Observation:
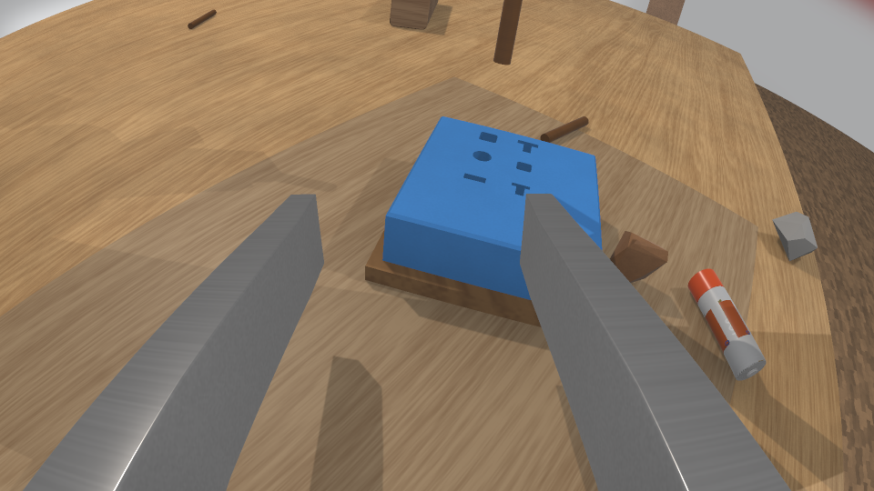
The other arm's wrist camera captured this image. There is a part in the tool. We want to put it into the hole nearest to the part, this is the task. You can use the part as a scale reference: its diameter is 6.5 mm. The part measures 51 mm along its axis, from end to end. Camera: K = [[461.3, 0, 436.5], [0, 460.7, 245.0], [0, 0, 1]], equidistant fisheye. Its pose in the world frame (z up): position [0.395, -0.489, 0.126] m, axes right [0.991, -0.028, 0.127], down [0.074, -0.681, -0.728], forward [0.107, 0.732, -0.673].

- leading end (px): x=501, y=62
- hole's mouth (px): x=482, y=156
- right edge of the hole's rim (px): x=491, y=158
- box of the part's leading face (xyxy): [493, 59, 510, 64]
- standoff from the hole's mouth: 41.4 mm
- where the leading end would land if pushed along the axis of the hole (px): x=482, y=154
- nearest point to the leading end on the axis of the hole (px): x=502, y=63
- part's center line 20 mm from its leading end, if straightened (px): x=512, y=11
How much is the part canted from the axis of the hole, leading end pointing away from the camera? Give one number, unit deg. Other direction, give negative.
-5
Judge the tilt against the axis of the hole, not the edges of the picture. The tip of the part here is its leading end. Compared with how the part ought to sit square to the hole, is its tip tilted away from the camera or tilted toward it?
Toward it
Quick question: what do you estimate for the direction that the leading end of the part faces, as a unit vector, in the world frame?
[0.00, -0.08, -1.00]
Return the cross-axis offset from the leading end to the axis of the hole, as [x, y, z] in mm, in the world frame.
[-0.1, -0.9, 0.0]
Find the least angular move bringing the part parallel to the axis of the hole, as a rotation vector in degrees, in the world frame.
[5, 0, 0]
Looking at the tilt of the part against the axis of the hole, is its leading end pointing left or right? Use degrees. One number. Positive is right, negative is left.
1
